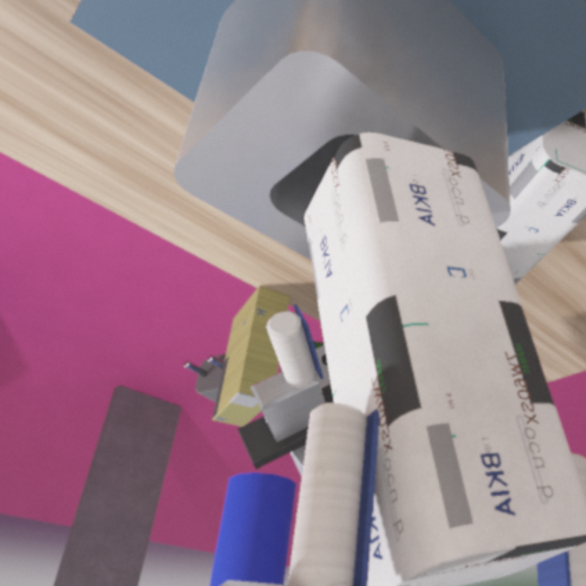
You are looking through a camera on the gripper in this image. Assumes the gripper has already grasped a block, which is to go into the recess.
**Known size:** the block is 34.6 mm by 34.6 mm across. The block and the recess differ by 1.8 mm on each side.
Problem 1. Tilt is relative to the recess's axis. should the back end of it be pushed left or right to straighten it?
left

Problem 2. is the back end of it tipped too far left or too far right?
right

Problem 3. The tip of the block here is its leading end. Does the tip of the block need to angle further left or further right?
Further right

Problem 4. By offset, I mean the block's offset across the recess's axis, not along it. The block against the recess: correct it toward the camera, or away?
away

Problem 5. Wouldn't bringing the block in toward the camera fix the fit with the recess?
No

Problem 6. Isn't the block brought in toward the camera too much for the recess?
Yes

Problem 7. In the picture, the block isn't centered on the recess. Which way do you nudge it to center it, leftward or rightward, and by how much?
Leftward, 7.2 mm

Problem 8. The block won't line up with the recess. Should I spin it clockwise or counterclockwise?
Spin it 18° clockwise.

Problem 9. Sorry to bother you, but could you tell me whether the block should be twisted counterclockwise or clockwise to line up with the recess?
Clockwise

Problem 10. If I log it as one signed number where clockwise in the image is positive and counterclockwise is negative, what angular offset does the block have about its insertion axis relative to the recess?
-18°
